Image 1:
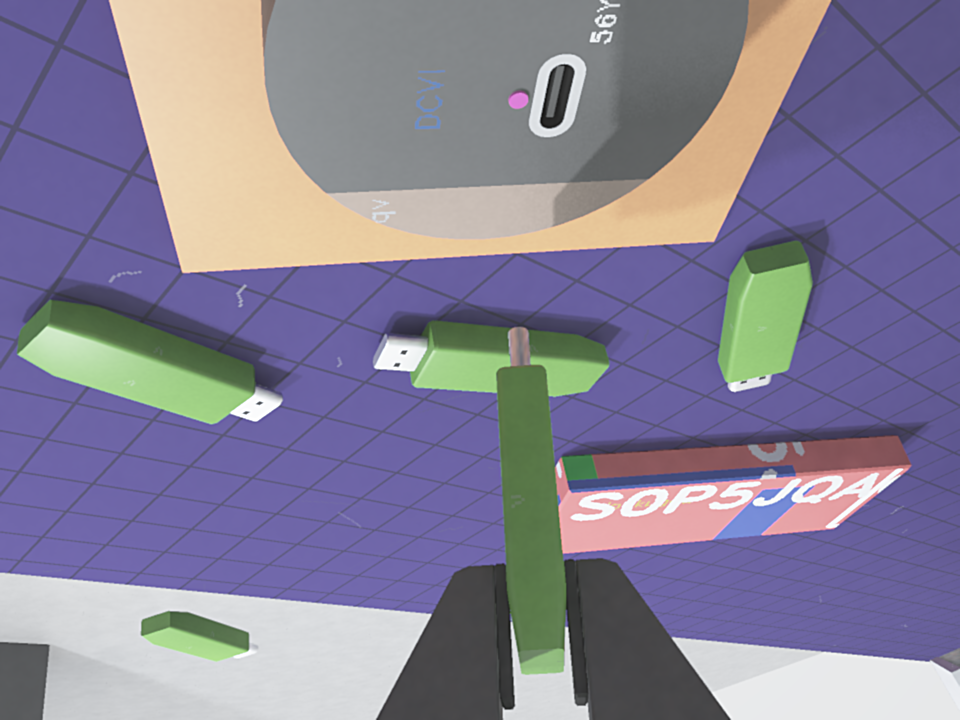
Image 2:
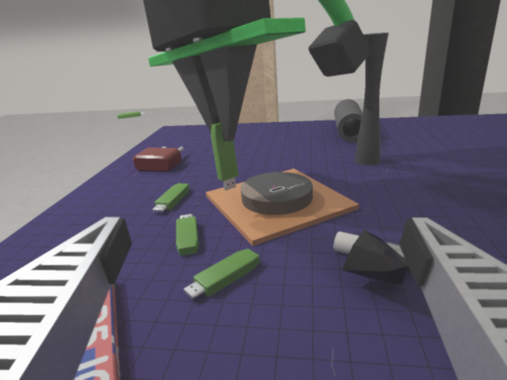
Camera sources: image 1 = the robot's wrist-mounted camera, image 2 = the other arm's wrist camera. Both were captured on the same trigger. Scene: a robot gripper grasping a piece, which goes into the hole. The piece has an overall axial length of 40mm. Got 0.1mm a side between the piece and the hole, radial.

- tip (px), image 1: (519, 344)
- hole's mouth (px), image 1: (556, 97)
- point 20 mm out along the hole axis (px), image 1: (602, 242)
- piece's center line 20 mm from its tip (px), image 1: (529, 485)
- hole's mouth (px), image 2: (277, 189)
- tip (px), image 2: (230, 188)
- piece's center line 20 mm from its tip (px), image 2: (225, 157)
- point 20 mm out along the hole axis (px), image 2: (275, 160)
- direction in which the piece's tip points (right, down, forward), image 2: [0.13, 0.94, 0.31]
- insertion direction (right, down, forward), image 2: [0.07, 0.90, 0.42]
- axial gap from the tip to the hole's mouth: 8.9 mm
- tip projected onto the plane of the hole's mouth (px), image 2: (231, 201)
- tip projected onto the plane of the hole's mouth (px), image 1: (506, 290)
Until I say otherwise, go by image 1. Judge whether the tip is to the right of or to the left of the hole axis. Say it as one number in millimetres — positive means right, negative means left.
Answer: -11.4
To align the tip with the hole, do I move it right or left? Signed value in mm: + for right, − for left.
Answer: 11.4
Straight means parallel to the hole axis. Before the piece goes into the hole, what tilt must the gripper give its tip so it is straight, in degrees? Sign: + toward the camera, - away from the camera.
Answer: +3°
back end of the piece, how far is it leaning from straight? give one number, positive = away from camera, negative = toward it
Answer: -3°
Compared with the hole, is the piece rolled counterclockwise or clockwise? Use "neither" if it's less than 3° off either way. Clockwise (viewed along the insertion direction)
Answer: counterclockwise
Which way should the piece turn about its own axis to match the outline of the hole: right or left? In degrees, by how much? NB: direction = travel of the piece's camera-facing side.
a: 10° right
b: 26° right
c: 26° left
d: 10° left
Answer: a
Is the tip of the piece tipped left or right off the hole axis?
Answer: right
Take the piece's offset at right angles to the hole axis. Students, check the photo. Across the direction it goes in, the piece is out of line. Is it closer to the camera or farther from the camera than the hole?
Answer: Farther
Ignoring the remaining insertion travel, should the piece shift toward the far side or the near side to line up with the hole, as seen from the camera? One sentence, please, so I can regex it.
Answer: It should shift toward the near side.
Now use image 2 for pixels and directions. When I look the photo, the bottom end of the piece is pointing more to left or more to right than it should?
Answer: right
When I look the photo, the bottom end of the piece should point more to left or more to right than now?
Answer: left
